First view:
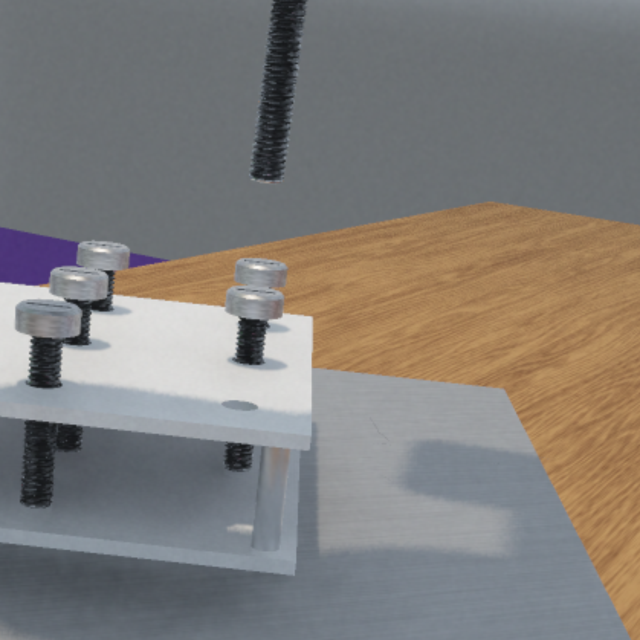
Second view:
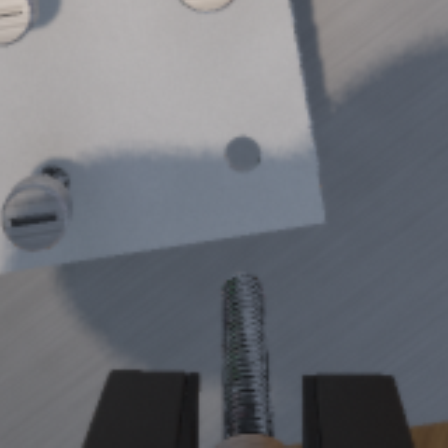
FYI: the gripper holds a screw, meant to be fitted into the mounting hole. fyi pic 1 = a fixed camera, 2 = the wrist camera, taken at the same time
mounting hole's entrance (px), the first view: [240, 405]
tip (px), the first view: [266, 179]
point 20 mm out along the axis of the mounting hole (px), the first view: [251, 293]
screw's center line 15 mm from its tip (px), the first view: [278, 88]
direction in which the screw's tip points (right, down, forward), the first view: [-0.12, 0.90, 0.42]
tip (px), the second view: [242, 290]
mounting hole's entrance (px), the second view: [242, 154]
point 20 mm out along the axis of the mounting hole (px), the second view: [239, 202]
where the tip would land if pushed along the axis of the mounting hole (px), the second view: [249, 175]
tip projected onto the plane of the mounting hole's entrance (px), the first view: [241, 411]
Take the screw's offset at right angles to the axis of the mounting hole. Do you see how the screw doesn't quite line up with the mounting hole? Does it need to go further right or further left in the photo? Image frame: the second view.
It needs to go further left.
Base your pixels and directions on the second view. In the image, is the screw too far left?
No
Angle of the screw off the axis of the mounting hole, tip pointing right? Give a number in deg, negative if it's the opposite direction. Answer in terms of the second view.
-3
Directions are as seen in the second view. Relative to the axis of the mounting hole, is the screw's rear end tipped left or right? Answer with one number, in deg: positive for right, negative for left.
3
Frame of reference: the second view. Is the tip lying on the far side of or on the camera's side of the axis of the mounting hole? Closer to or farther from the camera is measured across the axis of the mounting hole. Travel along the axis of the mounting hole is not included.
far side
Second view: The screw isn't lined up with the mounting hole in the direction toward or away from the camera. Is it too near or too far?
Too far
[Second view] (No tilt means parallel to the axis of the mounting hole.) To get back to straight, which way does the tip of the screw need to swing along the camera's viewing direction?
Away from the camera
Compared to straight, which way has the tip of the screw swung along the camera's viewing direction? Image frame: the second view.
Toward the camera
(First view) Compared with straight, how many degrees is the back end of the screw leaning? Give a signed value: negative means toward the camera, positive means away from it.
-8°
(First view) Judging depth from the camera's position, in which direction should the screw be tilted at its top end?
Away from the camera's position
